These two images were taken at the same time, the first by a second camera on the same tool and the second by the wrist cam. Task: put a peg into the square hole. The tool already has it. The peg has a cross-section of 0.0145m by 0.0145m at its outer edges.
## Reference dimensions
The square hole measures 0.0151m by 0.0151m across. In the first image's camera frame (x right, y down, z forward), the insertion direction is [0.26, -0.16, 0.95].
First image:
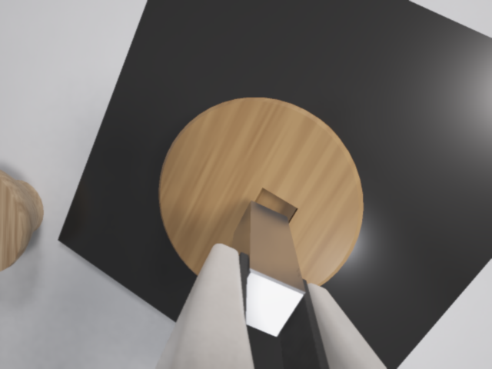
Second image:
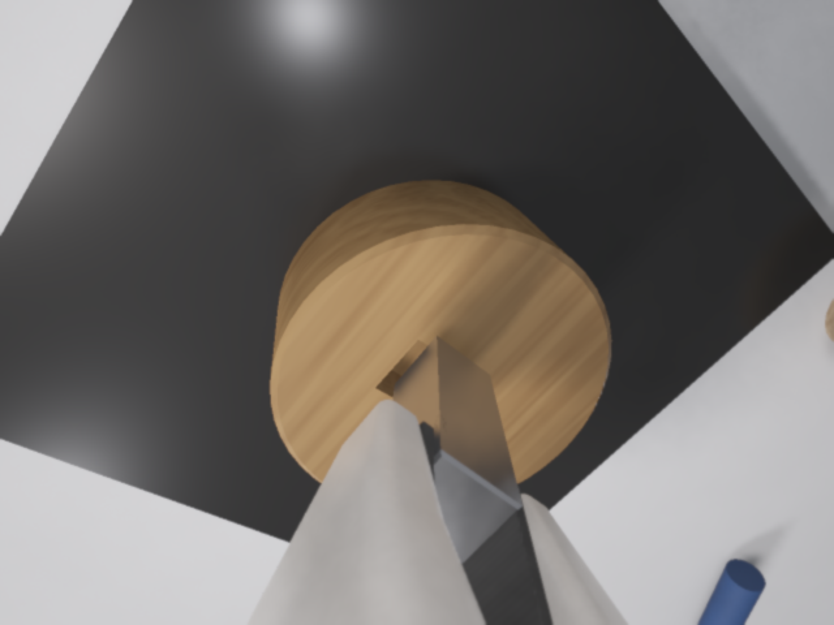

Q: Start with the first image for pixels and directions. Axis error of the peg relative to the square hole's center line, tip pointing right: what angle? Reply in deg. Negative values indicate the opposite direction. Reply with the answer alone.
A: -13

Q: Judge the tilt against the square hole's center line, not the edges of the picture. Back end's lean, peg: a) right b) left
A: a

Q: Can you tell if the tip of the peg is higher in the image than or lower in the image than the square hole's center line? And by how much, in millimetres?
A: 2.9 mm lower

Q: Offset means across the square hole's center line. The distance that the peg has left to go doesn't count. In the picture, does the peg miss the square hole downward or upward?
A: It misses downward in the picture.

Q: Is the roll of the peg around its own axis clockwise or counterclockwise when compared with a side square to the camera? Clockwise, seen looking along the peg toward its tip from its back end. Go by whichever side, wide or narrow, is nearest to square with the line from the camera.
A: clockwise

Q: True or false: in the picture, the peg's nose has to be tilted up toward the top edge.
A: False

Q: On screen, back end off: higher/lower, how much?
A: Lower, 8°

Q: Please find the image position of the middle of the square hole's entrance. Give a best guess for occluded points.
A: x=270, y=214

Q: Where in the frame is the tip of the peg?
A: x=260, y=224

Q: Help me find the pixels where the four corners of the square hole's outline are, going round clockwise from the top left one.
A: x=262, y=187, x=298, y=208, x=278, y=241, x=243, y=220

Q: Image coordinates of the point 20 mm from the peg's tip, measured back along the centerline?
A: x=261, y=253

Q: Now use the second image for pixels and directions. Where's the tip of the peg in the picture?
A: x=442, y=378

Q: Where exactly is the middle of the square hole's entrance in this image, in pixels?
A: x=422, y=379

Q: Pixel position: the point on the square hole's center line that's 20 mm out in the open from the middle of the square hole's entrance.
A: x=442, y=442

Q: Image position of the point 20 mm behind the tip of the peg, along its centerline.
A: x=444, y=427

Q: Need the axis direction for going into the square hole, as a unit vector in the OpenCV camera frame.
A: [-0.18, -0.47, 0.87]

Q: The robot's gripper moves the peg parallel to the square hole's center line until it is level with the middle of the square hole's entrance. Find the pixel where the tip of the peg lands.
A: x=438, y=369

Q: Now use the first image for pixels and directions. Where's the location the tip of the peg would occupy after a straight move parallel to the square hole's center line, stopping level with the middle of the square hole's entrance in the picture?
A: x=261, y=221

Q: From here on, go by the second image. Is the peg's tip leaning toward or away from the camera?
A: It's leaning away from the camera.

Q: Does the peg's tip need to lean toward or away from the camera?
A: It needs to lean toward the camera.
